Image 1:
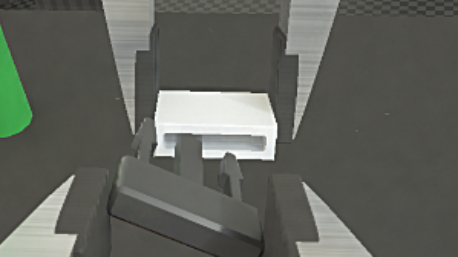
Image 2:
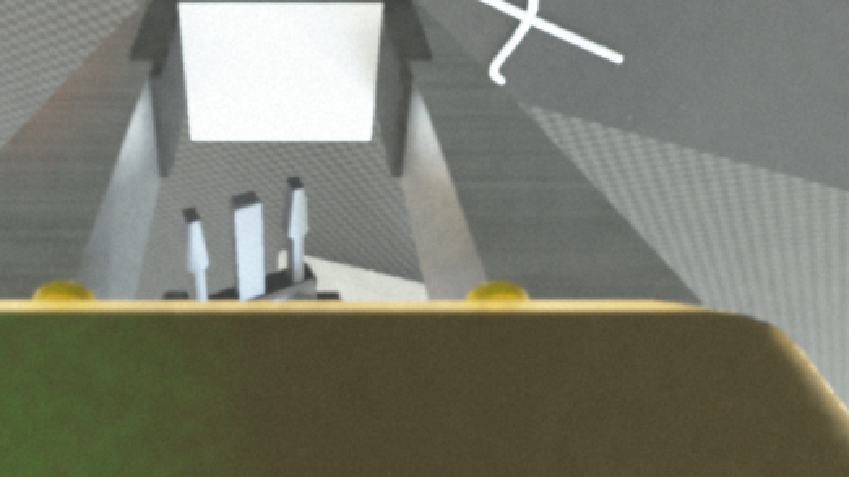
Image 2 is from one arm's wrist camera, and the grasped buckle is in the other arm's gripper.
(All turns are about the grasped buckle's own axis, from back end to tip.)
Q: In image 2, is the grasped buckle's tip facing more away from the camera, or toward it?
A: Toward

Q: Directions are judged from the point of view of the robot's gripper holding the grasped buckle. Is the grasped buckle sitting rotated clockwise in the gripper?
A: Yes

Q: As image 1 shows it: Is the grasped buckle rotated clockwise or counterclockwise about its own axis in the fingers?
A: Clockwise

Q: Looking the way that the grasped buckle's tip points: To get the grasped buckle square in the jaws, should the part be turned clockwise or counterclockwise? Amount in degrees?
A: 23° counterclockwise

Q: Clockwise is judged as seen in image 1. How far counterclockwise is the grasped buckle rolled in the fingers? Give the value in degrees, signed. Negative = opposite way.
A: -23
